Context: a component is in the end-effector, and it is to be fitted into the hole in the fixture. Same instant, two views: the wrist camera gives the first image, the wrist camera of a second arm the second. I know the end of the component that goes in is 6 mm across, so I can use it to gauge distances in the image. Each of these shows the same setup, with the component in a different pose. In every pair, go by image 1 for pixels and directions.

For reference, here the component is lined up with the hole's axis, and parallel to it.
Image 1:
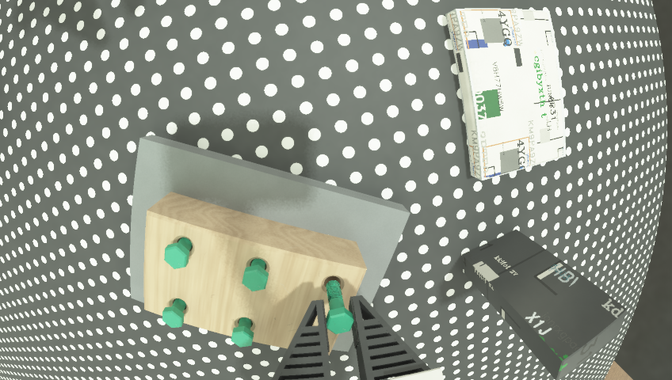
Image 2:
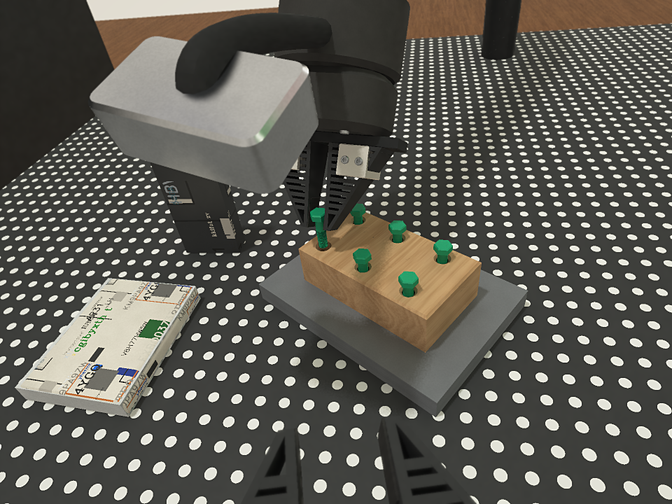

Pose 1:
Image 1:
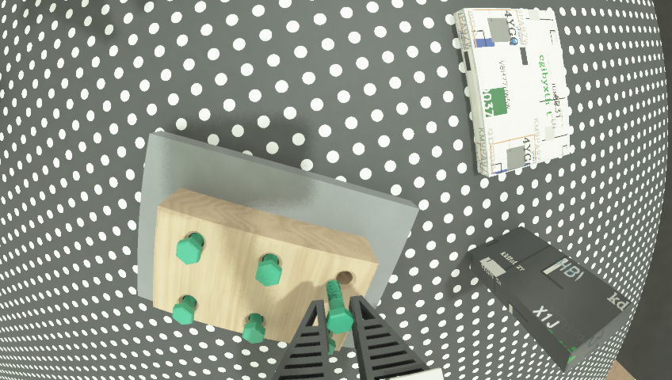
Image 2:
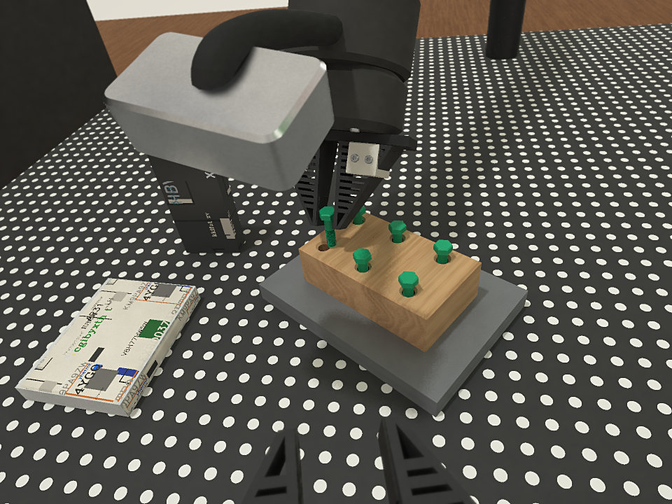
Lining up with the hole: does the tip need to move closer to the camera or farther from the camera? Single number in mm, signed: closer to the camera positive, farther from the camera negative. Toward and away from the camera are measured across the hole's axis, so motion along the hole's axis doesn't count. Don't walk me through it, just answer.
1
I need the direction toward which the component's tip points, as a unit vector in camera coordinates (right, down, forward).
[-0.11, -0.28, 0.95]

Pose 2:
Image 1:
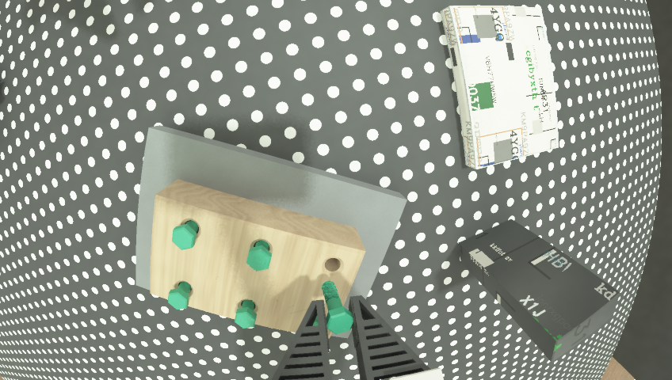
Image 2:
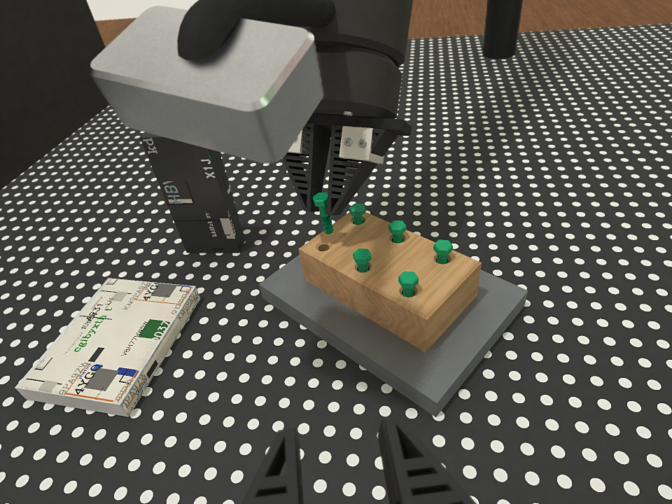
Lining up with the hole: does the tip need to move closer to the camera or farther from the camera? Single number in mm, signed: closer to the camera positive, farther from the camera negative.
4
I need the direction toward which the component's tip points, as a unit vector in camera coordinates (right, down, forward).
[-0.19, -0.27, 0.94]

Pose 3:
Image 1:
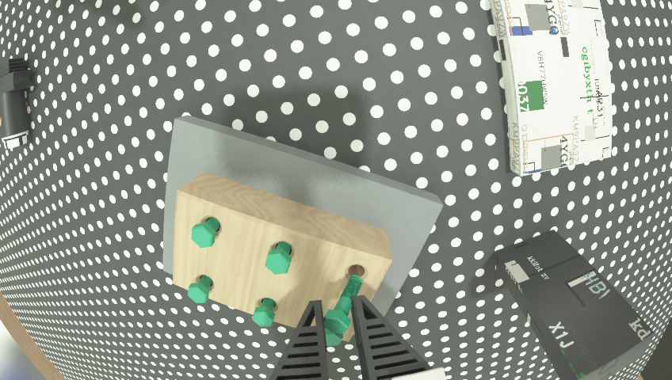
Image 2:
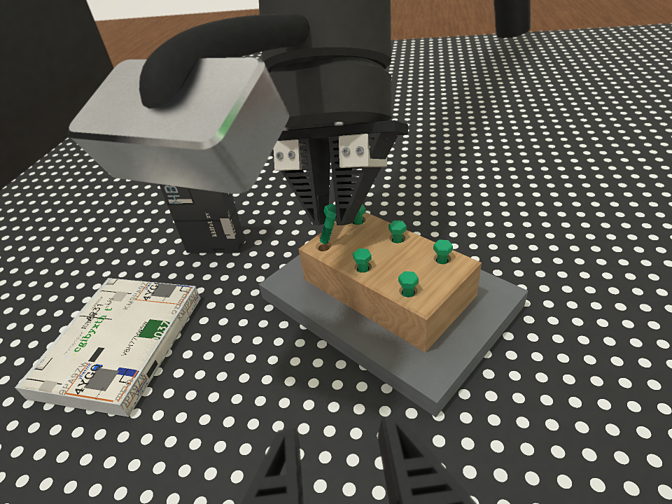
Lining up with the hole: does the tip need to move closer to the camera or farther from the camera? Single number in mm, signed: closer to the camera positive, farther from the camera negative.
2
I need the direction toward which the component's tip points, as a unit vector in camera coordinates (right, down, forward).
[0.36, -0.45, 0.82]
